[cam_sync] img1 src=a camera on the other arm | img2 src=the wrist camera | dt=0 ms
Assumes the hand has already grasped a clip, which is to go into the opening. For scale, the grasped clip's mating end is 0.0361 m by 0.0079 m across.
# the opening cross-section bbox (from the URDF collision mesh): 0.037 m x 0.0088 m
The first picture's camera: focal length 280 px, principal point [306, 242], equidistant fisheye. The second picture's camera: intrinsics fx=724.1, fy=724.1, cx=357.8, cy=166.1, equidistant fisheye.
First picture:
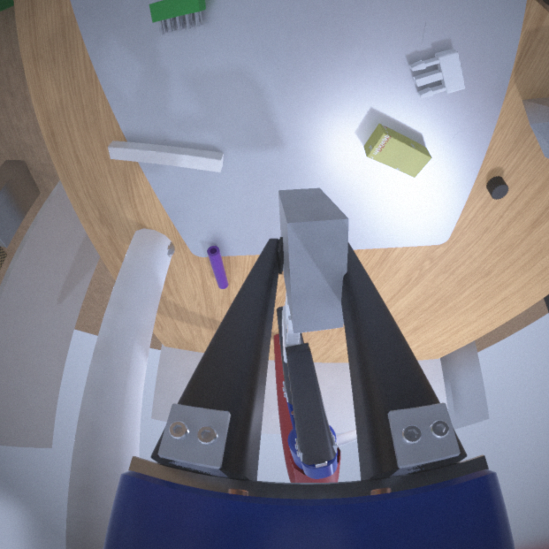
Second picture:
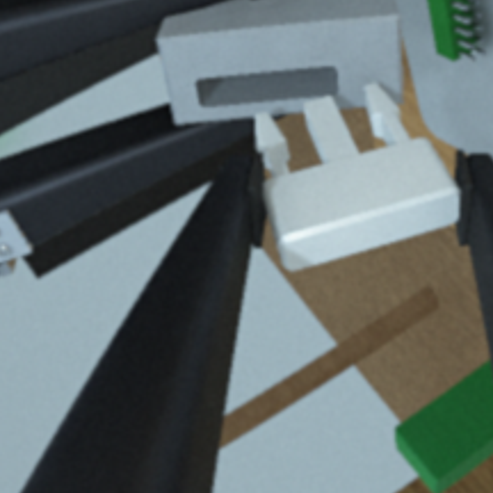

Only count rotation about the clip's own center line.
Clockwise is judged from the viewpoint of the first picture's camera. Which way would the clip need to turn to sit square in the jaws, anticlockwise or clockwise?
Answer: anticlockwise
